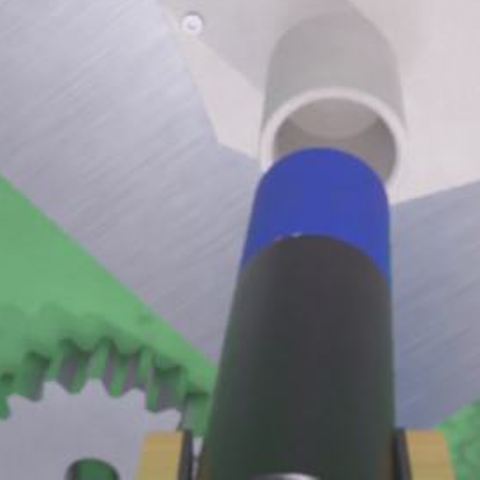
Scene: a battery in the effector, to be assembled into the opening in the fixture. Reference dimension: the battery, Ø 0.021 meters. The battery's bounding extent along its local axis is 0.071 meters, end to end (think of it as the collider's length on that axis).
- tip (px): (321, 207)
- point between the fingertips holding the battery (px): (294, 445)
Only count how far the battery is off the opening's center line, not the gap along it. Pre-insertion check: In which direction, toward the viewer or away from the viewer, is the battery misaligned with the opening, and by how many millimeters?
Toward the viewer, 6.1 mm
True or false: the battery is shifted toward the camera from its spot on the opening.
True
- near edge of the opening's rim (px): (334, 99)
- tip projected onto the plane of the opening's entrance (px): (322, 125)
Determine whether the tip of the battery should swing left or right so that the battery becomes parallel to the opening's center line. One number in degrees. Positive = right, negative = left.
-2
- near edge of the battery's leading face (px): (321, 146)
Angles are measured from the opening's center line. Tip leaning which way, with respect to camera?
Away from the camera.
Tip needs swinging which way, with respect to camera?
Toward the camera.
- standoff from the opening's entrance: 27.8 mm
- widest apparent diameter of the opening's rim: 126 px
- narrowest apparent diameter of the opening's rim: 110 px
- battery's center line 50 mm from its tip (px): (301, 424)
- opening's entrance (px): (333, 156)
